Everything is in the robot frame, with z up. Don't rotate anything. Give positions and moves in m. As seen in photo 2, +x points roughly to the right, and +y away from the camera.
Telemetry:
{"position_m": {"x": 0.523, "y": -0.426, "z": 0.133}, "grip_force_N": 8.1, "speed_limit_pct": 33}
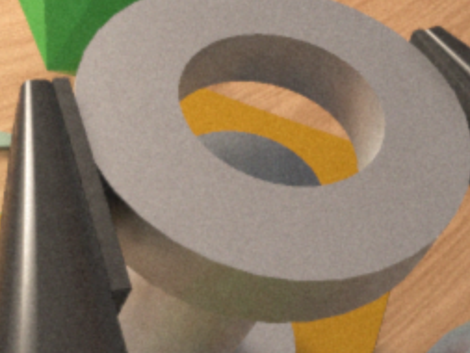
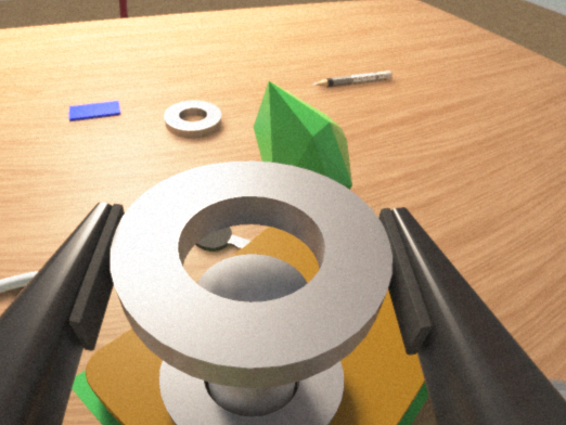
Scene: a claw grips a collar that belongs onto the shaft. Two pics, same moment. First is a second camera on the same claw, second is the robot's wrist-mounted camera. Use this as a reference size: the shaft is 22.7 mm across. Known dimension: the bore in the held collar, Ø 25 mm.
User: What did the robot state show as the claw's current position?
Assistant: {"x": 0.523, "y": -0.426, "z": 0.133}

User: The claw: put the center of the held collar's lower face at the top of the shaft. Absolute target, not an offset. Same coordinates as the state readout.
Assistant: {"x": 0.523, "y": -0.426, "z": 0.125}

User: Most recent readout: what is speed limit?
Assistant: 33%
